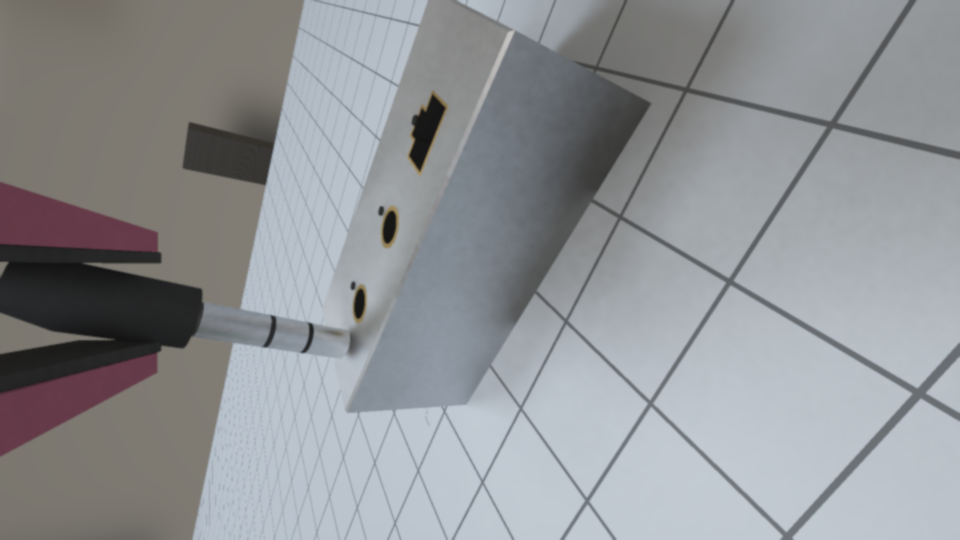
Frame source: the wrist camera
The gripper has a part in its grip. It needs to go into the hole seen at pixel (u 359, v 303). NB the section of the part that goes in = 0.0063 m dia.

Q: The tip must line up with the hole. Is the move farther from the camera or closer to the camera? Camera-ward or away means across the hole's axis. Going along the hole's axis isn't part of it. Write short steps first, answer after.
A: Tip at (346,344), hole at (359,303)
Gap along the axis ≈ 0.6 mm
Pushed straight in, it lands at (349,344)
Its miss has a component of 7.2 px farther from the camera
Scale that way ≈ 1.59 px/mm
Offset = 7.2 / 1.59 = 4.5 mm
So: closer
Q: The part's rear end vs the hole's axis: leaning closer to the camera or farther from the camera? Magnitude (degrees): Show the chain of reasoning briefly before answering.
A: If it were straight, the part would be seen about 71° from end-on
It's seen about 63° from end-on
Its rear end leans 71 - 63 = 8° closer to the camera, so its tip points farther from the camera
So: closer, 8°
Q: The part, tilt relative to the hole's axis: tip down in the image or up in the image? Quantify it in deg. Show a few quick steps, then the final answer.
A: Tip at (346,344)
50 mm back along its center line: (38,291)
If it were straight, that would be at (31,339)
The difference has a component of 48.5 px up in the image
At about 6.7 px/mm, that's 48.5 / 6.7 = 7.2 mm
Its rear end leans asin(7.2 / 50) = 8° that way, so its tip points down in the image
So: down, 8°
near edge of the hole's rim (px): (365,303)
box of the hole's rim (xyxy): [354, 288, 365, 319]
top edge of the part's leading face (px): (348,334)
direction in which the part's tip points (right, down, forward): [0.72, 0.26, 0.64]
